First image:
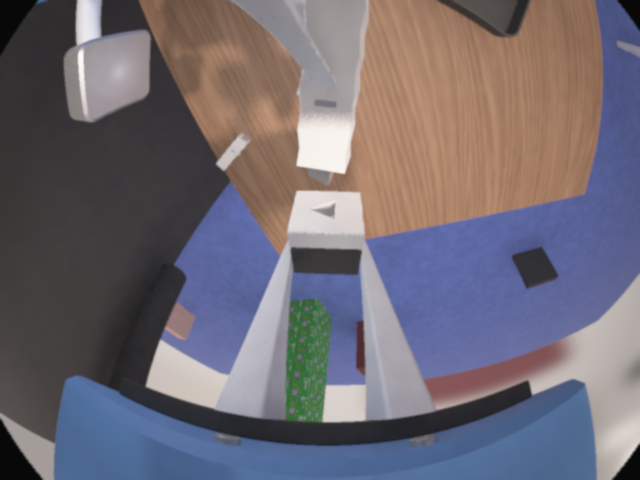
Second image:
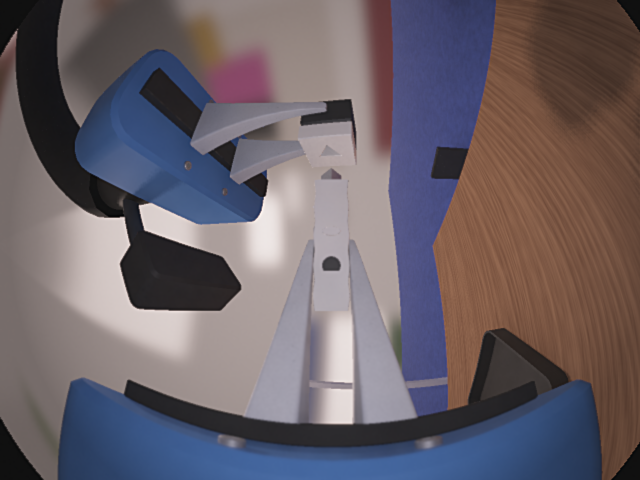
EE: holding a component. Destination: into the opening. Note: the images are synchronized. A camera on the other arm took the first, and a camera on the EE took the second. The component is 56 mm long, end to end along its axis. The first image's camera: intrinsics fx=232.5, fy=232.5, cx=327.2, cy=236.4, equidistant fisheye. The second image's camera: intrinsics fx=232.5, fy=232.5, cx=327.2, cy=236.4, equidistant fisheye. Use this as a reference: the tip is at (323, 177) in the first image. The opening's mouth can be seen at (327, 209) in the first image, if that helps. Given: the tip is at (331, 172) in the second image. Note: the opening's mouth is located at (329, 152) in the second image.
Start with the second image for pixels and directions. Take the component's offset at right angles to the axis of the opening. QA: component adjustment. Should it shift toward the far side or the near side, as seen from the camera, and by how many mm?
Far side, 2 mm
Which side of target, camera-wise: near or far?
Near.
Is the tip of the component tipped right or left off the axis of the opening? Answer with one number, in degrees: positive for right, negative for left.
-3
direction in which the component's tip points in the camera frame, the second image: [0.00, -0.98, 0.18]
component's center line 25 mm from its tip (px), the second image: (331, 230)
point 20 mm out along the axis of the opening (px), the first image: (327, 156)
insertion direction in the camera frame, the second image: [0.05, -0.97, 0.24]
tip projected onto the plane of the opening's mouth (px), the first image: (323, 206)
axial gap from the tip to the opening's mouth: 12 mm
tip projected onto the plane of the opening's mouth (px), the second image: (332, 150)
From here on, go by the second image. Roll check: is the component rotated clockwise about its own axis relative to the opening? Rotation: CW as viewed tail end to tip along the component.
yes
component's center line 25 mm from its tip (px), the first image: (330, 100)
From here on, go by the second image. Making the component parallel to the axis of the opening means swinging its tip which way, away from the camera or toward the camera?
away
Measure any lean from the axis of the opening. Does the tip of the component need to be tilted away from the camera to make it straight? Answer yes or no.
yes
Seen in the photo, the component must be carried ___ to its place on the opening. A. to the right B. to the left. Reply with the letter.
B
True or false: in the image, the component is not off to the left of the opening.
True
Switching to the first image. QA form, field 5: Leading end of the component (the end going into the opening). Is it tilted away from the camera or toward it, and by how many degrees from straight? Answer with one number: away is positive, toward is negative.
-2°
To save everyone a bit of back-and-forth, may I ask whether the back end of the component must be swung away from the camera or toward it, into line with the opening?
Toward
